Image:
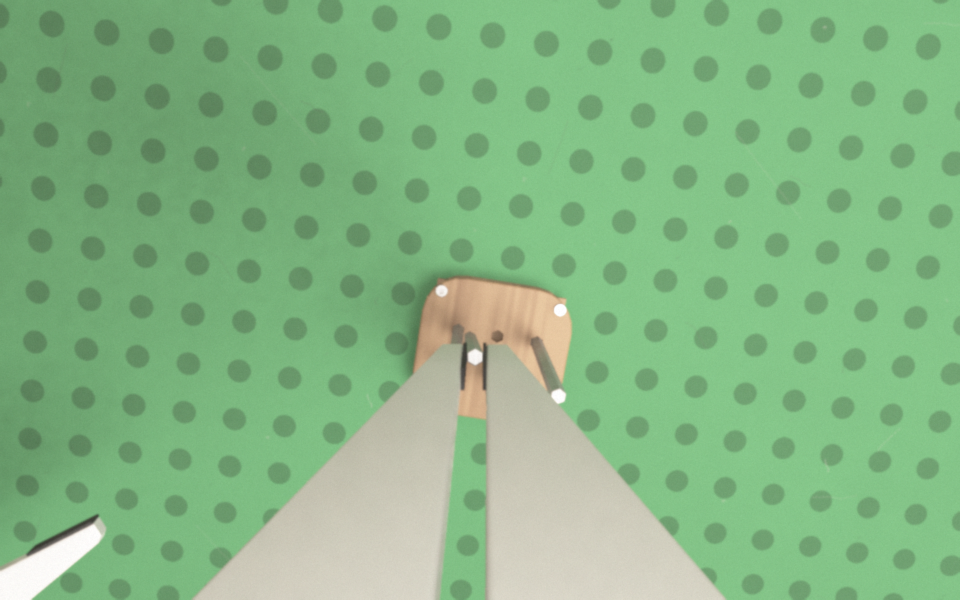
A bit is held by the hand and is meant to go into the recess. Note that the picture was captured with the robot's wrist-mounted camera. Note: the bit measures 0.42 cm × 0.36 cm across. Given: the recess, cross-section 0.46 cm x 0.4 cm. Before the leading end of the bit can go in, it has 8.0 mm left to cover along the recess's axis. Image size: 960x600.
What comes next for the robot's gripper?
Tilt the bit's tail end 8° toward the bottom of the picture, pivoting on its leading end. Roll it 9° clockwise, as seen from its tail end. Shift the bit 0.9 cm right and 0.1 cm toward the bottom of the picture. Then push it straight in.
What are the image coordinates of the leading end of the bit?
(469, 337)
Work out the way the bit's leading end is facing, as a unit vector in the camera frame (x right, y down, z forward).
[-0.03, -0.01, 1.00]
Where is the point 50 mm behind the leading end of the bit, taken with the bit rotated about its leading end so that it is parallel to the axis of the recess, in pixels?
(468, 376)
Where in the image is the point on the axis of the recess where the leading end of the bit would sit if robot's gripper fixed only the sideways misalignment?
(498, 341)
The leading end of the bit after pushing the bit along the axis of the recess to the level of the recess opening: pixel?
(469, 332)
